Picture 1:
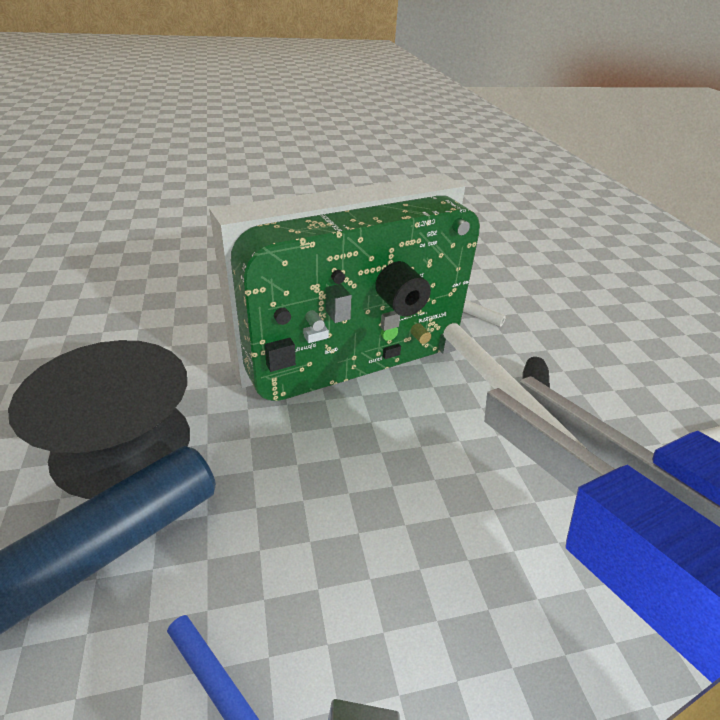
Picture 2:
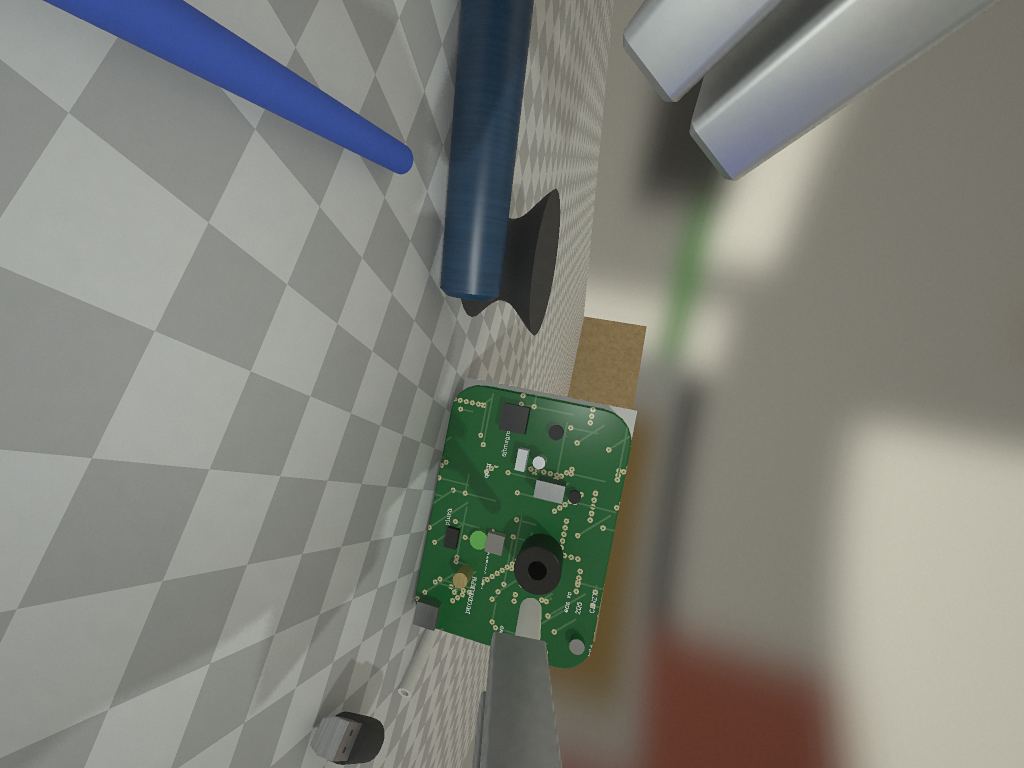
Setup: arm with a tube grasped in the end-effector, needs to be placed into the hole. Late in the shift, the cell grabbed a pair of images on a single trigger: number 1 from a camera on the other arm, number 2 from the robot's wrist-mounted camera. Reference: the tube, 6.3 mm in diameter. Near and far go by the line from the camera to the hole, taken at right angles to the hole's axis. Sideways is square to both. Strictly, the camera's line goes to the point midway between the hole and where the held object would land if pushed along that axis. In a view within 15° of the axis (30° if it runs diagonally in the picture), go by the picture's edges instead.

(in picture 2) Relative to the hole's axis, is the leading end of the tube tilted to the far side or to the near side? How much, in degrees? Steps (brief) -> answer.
Leading end at (530, 609)
10 mm back along its center line: (528, 625)
If it were straight, that would be at (525, 628)
The difference has a component of 3.9 px to the near side
At about 3.78 px/mm, that's 3.9 / 3.78 = 1.0 mm
Its rear end leans asin(1.0 / 10) = 6° that way, so its leading end points to the far side
Answer: 6° to the far side

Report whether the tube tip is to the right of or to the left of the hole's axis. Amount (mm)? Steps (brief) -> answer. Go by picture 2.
Leading end at (530, 609), hole at (537, 571)
Gap along the axis ≈ 24.9 mm
Pushed straight in, it lands at (540, 572)
Its miss has a component of 3.6 px right
Scale that way ≈ 2.93 px/mm
Offset = 3.6 / 2.93 = 1.2 mm
Answer: 1.2 mm right

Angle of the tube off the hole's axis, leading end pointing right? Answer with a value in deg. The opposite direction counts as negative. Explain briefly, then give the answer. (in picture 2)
Leading end at (530, 609)
10 mm back along its center line: (528, 625)
If it were straight, that would be at (525, 628)
The difference has a component of 2.4 px right
At about 3.9 px/mm, that's 2.4 / 3.9 = 0.6 mm
Its rear end leans asin(0.6 / 10) = 3° that way, so its leading end points left
Answer: -3
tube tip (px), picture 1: (451, 331)
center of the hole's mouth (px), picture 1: (412, 298)
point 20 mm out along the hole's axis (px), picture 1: (442, 326)
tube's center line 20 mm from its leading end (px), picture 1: (483, 363)
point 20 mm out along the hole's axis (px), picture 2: (529, 599)
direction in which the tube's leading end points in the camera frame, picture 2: [0.10, 0.12, 0.99]
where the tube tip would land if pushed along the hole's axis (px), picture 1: (413, 295)
